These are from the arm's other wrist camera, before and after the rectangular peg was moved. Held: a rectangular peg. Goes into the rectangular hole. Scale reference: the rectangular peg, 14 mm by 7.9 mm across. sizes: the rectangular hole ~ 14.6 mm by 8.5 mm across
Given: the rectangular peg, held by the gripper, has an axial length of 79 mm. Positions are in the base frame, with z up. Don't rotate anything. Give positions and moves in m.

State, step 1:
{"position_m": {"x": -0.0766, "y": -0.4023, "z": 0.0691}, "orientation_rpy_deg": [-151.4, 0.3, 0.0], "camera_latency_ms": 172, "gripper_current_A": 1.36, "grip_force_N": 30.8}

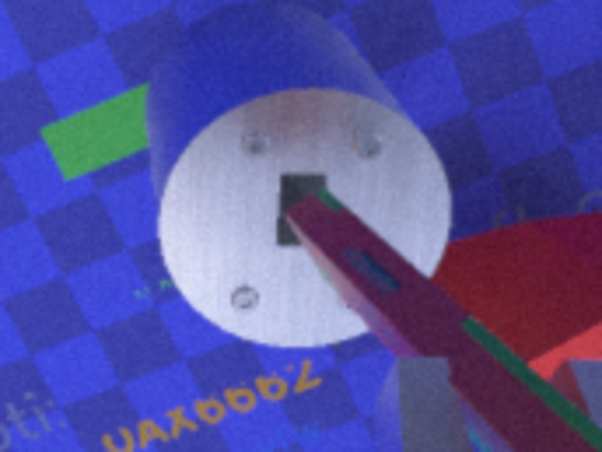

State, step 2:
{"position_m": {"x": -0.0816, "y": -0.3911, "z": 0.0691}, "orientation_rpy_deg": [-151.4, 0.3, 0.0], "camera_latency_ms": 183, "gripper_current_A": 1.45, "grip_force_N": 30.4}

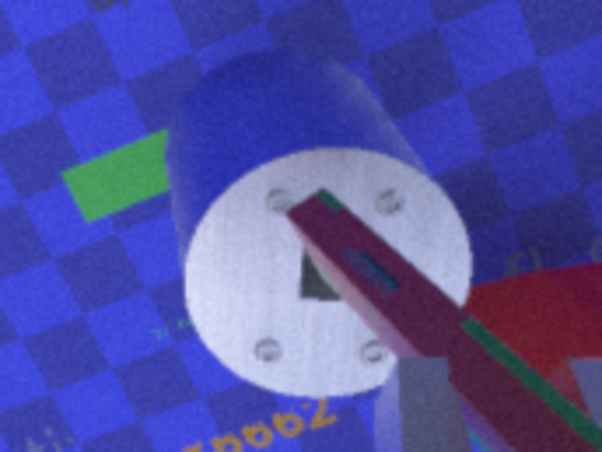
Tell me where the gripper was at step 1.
{"x": -0.0766, "y": -0.4023, "z": 0.0691}

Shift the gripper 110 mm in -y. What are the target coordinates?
{"x": -0.0816, "y": -0.5011, "z": 0.0691}
